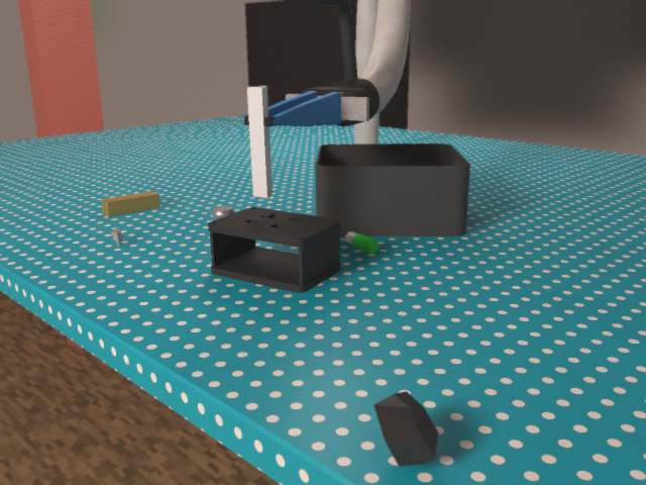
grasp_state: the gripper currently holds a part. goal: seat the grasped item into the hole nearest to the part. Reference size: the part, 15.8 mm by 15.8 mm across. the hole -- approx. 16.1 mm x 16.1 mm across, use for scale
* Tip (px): (265, 195)
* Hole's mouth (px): (271, 215)
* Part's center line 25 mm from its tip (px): (264, 169)
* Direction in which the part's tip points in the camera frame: [0.02, 0.95, 0.32]
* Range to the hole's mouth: 59.7 cm
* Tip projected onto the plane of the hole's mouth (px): (266, 214)
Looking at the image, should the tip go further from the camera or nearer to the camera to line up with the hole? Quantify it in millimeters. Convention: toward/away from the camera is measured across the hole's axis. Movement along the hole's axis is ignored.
Unclear from this view: probably between 9.0 mm nearer and 6.0 mm further. I'd look again from closer, or from another side.
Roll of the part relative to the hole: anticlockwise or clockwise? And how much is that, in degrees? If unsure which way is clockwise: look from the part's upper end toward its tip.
Unclear from this view: probably between 14.0° clockwise and 14.0° anticlockwise. I'd look again from closer, or from another side.
